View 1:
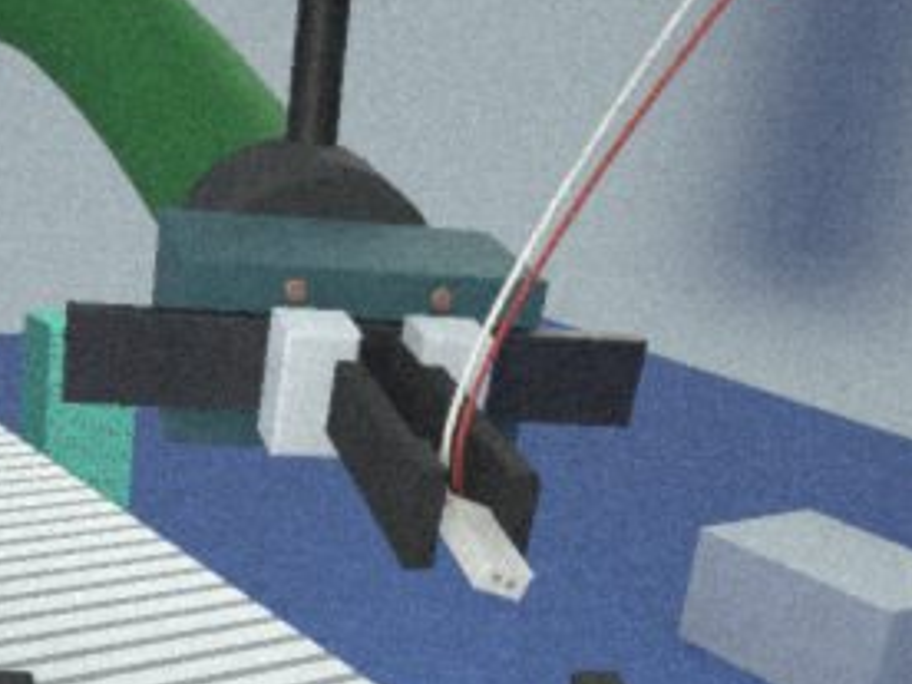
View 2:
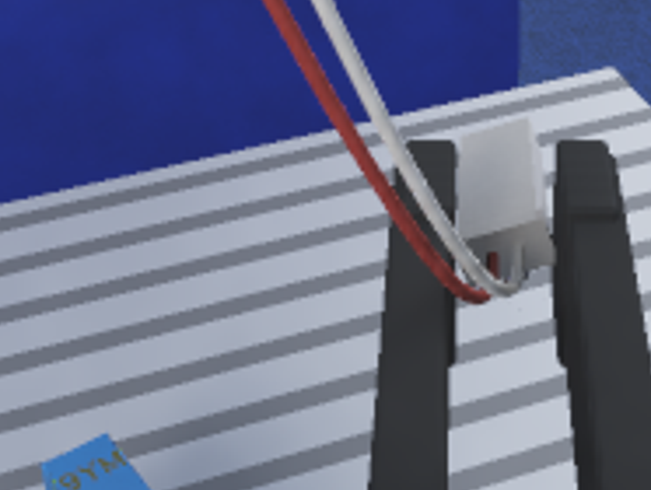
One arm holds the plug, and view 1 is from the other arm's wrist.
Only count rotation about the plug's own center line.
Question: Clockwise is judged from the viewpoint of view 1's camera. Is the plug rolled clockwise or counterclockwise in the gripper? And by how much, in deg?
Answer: 18 degrees clockwise
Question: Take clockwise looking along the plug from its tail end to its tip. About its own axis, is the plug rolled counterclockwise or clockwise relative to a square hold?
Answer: Counterclockwise
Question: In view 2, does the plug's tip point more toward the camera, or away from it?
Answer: Away
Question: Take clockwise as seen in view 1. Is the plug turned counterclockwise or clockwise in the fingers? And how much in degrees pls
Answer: 18 degrees clockwise
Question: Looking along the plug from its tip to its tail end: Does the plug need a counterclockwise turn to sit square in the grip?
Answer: Yes
